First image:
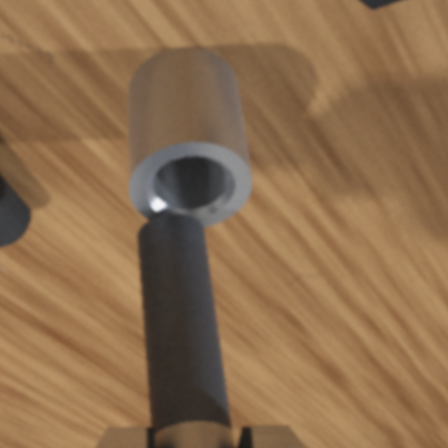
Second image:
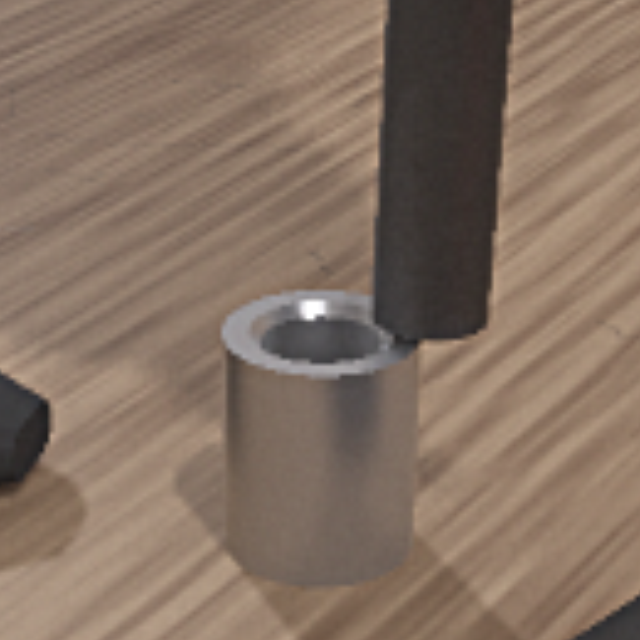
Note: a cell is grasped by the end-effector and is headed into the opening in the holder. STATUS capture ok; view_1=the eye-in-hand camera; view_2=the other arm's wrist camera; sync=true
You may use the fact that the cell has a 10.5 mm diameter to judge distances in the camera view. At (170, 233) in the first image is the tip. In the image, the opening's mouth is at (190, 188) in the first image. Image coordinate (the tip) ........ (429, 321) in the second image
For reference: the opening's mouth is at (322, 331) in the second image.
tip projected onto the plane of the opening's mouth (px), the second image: (429, 326)

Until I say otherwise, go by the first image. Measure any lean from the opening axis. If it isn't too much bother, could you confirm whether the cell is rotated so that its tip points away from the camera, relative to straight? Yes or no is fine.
No

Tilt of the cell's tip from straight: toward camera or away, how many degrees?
Toward, 2.5°
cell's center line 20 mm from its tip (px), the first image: (182, 345)

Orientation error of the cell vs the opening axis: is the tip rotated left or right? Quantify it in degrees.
2.2° left

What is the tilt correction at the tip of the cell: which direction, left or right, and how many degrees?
Right, 2.2°
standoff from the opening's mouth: 0.4 mm
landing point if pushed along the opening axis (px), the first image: (170, 231)
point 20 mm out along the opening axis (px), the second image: (326, 113)

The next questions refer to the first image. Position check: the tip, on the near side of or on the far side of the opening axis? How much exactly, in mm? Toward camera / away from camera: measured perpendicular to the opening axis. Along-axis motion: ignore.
9.0 mm to the far side

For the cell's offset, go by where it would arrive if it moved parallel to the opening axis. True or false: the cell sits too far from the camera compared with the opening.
True
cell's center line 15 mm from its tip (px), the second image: (439, 157)
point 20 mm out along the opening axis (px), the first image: (199, 300)
